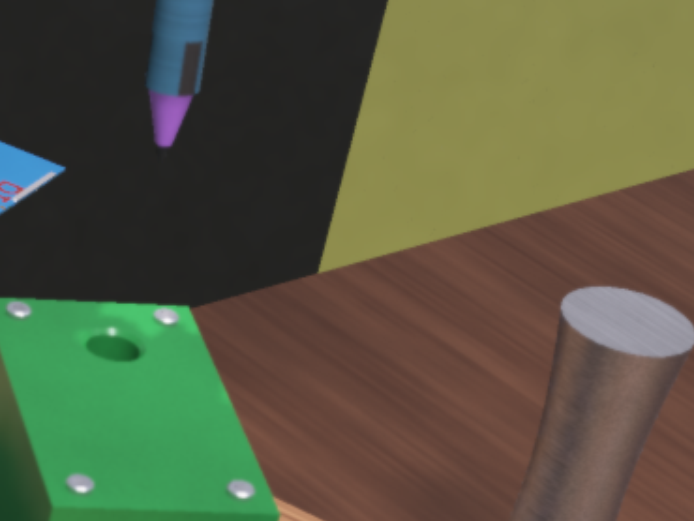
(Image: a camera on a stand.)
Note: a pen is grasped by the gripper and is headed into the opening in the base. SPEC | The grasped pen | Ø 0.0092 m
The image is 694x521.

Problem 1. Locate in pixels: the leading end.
(160, 162)
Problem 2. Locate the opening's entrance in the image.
(113, 344)
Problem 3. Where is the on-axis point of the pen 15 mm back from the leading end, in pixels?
(173, 78)
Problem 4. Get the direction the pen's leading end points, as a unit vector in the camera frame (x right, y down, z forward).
[-0.08, 0.88, 0.48]
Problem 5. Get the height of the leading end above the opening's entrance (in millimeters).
34.8
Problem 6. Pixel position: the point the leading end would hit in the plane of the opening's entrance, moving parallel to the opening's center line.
(122, 337)
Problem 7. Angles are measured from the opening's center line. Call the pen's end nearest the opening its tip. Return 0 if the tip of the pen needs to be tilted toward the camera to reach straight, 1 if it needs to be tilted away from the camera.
1
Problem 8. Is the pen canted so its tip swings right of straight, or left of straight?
Right
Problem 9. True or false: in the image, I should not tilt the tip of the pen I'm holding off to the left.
False
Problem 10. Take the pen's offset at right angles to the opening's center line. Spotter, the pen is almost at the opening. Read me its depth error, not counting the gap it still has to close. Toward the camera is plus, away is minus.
-3.0 mm
